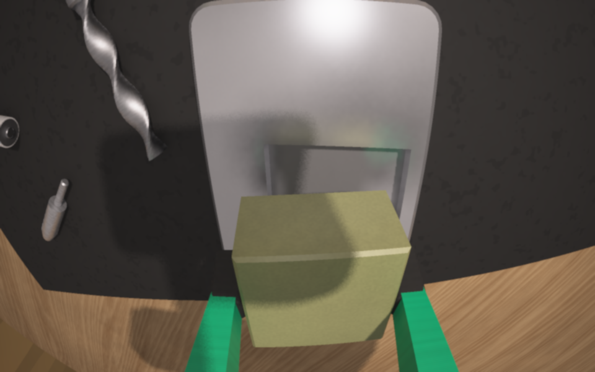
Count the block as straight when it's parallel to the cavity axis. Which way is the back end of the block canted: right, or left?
It's canted right.

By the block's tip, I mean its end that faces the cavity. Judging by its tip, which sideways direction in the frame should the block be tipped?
Right

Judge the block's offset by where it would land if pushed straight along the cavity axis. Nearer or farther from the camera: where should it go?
nearer

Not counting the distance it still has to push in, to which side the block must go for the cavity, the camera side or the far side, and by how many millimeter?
To the camera side, 3.5 mm.

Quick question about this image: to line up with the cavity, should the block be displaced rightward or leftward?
It should be displaced rightward.

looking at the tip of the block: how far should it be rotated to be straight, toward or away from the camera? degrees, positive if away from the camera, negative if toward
+2°

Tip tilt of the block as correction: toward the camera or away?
As correction, the tip should be tilted 2° away from the camera.
